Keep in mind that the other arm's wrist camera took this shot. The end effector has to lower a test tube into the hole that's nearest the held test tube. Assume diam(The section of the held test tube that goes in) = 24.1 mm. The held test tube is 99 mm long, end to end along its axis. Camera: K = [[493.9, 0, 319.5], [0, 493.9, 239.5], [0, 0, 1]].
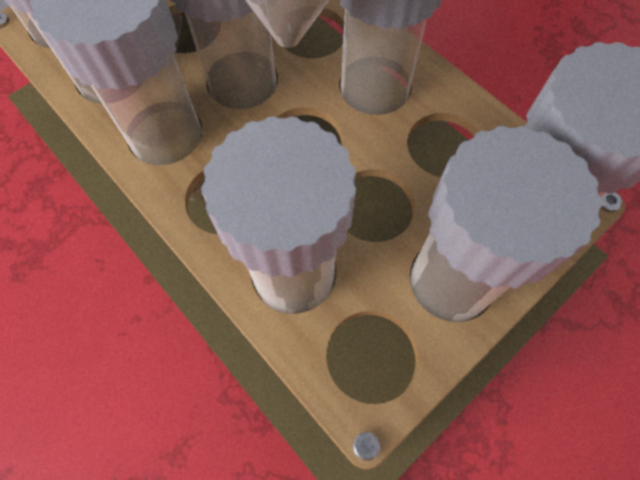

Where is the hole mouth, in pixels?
[304, 138]
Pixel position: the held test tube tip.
[287, 37]
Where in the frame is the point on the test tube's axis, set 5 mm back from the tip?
[287, 23]
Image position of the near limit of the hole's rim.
[306, 171]
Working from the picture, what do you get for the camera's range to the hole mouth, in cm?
16.9 cm
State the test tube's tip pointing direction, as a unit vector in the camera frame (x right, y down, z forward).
[-0.05, 0.31, 0.95]
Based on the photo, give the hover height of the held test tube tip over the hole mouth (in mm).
43.6 mm
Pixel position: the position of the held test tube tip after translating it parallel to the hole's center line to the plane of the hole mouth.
[296, 137]
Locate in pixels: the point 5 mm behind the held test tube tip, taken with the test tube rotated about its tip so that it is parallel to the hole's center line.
[286, 22]
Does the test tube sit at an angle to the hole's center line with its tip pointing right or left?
Left
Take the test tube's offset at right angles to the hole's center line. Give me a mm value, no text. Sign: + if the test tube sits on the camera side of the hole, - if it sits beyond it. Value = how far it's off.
-0.7
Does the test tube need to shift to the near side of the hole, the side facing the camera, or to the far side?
near
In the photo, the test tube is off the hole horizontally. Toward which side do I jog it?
The right side
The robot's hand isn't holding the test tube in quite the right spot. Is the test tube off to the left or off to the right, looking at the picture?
It's off to the left.
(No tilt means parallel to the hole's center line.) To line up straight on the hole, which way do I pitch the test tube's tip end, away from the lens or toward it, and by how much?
Toward the lens, 5°
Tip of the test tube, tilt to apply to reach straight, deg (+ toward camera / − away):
5°
